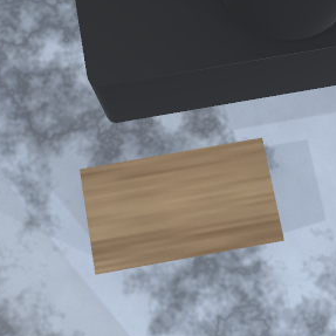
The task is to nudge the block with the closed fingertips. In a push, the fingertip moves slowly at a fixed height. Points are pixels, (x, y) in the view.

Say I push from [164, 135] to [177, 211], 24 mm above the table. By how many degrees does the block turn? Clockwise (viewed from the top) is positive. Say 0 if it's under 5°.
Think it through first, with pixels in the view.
In the view, it goes mostly down.
The center of mass is at [179, 210].
The push's line passes through the center of mass.
Pushing down, through the center of mass, slides it with almost no turn.
Answer: 0
